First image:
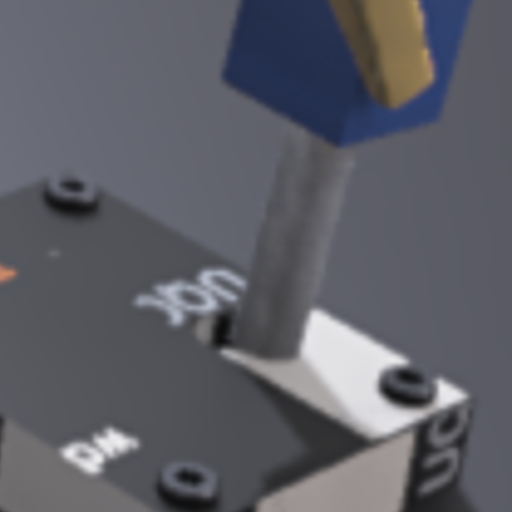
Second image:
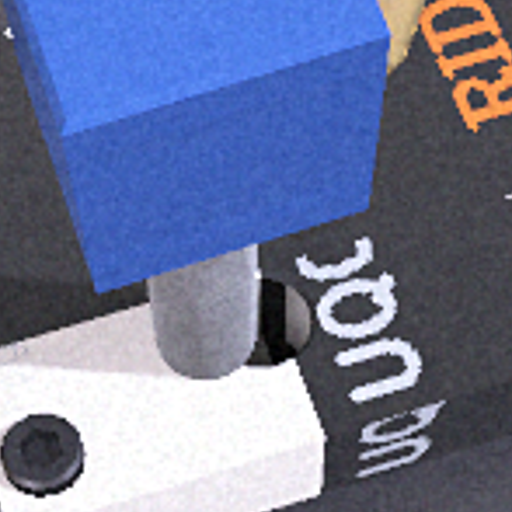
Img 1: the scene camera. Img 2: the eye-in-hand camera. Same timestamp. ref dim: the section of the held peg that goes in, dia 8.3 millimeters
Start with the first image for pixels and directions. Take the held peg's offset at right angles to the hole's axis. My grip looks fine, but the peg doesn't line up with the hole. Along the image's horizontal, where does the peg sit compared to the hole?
To the right of it.
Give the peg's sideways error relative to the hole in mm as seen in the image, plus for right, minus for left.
+3.9 mm
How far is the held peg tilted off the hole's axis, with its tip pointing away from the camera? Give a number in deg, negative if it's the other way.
-3.4
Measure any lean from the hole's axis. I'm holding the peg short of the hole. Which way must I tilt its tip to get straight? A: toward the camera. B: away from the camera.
B
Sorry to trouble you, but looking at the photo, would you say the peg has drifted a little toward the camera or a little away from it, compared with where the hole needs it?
toward
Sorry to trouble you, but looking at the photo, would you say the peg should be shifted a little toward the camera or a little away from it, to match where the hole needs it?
away
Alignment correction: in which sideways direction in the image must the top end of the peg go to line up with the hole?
Left
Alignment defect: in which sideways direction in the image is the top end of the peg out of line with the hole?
Right
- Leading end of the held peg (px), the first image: x=265, y=344
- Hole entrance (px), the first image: x=232, y=331
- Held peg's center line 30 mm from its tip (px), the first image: x=327, y=107
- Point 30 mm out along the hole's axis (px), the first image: x=271, y=97
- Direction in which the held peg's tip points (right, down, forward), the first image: [-0.20, 0.91, 0.35]
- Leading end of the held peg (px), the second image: x=205, y=334
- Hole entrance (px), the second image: x=259, y=319
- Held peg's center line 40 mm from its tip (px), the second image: x=182, y=47
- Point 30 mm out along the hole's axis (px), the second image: x=257, y=82
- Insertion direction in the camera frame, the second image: [0.04, 0.36, 0.93]
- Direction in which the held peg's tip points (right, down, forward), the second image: [0.04, 0.26, 0.96]
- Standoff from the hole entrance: 0.6 mm
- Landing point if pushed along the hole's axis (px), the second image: x=205, y=337
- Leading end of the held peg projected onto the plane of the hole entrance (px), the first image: x=264, y=348
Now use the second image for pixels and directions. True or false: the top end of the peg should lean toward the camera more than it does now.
False
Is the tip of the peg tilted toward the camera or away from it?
away
